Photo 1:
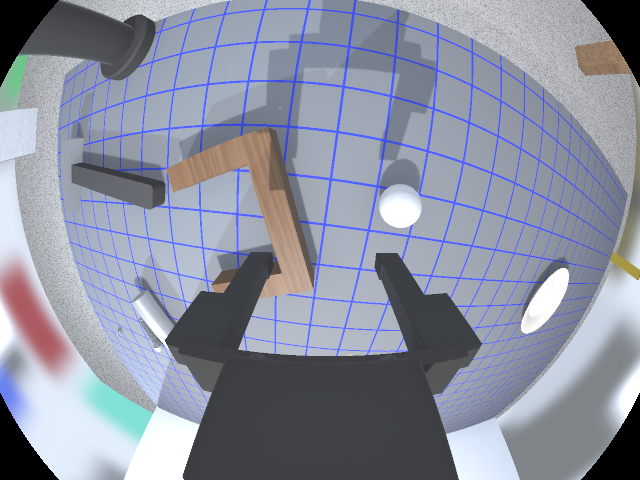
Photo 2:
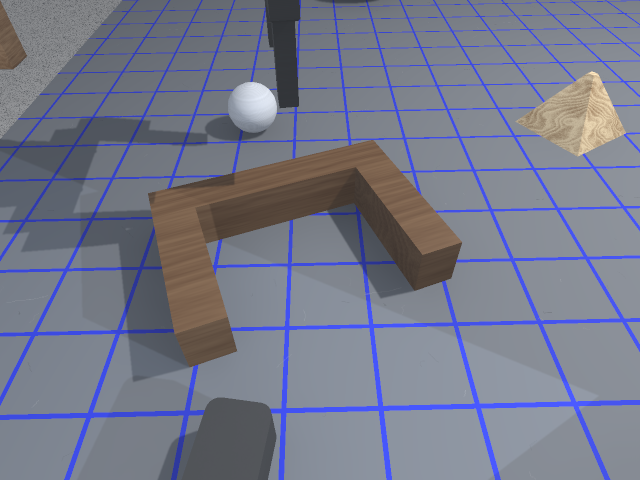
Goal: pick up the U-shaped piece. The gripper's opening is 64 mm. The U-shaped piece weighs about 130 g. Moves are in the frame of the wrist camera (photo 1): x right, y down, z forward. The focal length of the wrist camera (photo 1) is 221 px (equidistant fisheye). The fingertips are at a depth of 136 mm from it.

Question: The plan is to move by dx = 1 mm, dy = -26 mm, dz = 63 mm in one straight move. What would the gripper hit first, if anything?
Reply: The U-shaped piece

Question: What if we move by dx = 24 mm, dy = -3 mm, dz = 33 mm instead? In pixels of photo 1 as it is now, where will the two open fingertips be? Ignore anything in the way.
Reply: [313, 251] and [394, 252]

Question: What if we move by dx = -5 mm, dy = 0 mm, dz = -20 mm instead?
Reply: [256, 262] and [374, 263]

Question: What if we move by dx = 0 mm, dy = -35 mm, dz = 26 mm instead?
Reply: [280, 209] and [366, 210]

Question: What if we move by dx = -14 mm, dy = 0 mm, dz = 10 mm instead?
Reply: [256, 257] and [350, 259]
